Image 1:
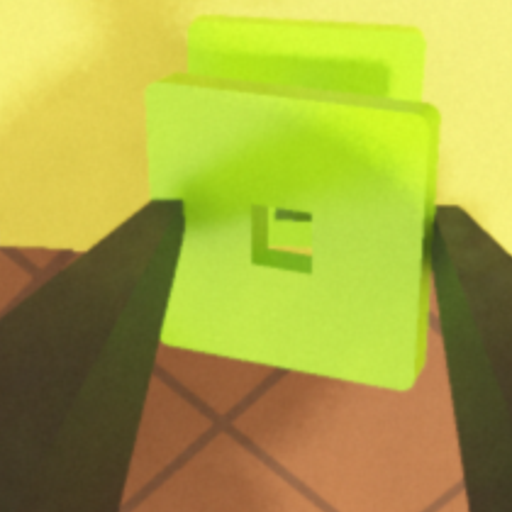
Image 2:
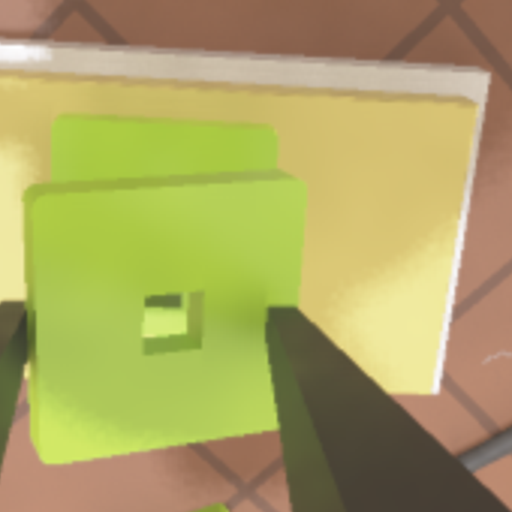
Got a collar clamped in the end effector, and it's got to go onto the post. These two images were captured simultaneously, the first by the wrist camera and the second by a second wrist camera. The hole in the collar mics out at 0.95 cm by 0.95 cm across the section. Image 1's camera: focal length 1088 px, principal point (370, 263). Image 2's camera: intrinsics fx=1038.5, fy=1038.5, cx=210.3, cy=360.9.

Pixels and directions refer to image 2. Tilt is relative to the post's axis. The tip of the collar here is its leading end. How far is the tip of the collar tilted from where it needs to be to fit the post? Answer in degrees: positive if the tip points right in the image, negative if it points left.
-20°
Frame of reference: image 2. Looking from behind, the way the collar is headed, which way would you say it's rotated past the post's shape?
Counterclockwise.
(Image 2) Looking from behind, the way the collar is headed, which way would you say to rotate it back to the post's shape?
Clockwise.
